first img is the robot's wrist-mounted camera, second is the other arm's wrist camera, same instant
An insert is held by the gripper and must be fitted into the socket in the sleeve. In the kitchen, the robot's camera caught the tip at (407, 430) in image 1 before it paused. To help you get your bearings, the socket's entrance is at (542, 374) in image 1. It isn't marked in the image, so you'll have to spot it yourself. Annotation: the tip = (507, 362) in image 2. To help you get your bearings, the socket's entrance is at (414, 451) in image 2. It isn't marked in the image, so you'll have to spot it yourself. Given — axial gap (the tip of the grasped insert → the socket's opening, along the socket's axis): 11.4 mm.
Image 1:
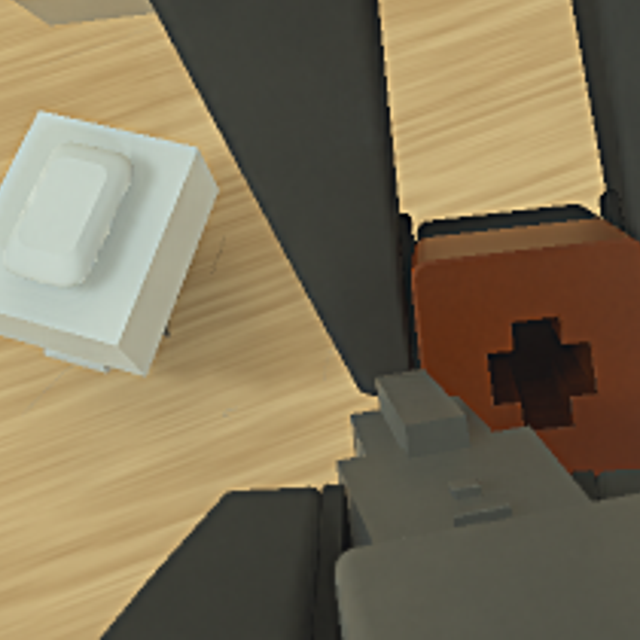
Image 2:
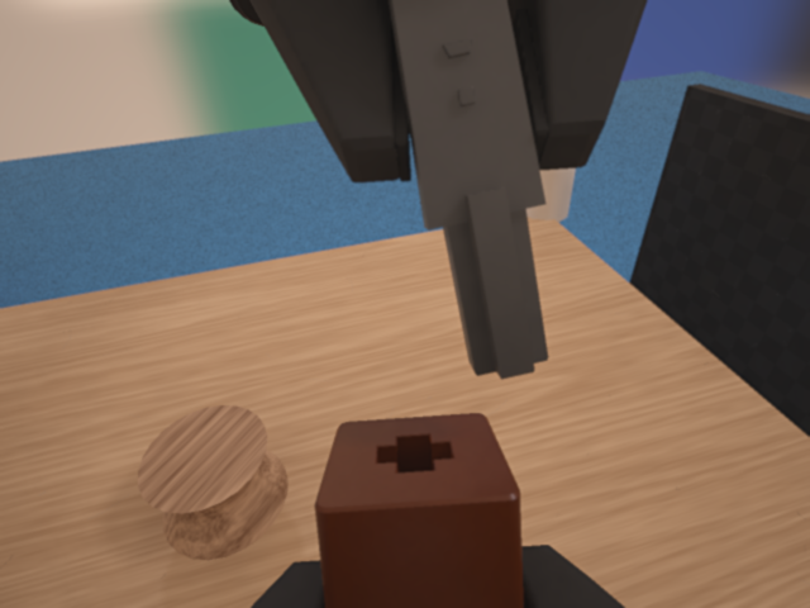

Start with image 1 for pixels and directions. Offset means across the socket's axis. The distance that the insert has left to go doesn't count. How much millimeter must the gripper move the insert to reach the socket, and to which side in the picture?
13.1 mm to the right

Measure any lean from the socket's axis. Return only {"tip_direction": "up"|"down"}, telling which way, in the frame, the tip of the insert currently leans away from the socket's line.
{"tip_direction": "down"}

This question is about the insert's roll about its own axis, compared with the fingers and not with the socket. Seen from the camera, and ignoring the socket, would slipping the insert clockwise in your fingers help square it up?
Yes

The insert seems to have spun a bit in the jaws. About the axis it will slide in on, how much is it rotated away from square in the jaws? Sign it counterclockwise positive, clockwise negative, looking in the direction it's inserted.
5°

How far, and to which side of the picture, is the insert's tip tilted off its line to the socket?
8° to the left

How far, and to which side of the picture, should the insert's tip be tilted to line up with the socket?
8° to the right

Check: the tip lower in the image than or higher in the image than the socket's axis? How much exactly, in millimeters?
lower, 2.3 mm
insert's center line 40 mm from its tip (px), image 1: (494, 576)
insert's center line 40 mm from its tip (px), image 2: (451, 39)
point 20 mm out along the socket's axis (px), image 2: (404, 307)
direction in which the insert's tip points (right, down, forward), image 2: [0.21, 0.95, 0.23]
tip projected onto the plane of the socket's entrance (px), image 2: (510, 442)
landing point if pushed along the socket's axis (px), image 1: (409, 397)
